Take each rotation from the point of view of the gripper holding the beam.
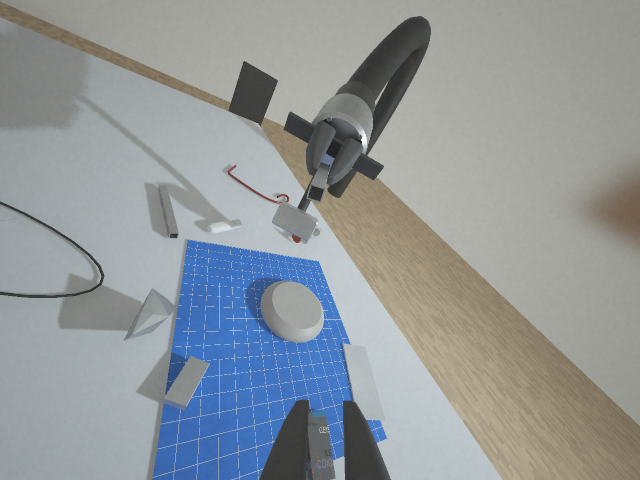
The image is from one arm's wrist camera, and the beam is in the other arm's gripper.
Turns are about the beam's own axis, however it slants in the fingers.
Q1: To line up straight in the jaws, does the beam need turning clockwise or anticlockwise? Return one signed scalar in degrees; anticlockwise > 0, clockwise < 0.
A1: 11
